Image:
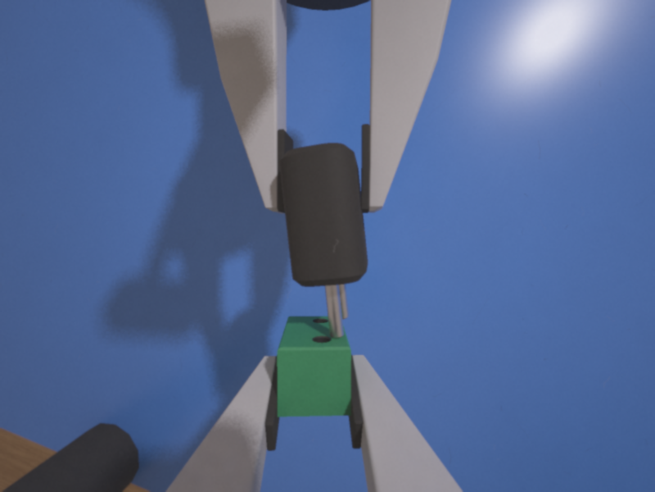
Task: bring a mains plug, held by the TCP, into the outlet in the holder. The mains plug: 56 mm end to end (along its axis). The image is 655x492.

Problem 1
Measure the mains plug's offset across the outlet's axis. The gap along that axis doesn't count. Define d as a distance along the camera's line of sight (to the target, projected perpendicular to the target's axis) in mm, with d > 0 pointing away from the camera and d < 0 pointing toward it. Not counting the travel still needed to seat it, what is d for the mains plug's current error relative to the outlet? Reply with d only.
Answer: 1.6

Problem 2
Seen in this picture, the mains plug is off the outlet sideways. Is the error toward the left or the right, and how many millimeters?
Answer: Toward the right, 6.6 mm

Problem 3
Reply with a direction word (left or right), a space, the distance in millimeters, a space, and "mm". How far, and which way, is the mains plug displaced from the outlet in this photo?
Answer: right 6.6 mm

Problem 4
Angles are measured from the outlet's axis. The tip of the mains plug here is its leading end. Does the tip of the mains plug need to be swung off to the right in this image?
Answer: No.

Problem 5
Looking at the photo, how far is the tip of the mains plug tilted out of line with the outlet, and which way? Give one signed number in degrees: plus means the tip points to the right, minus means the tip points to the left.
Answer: 6°
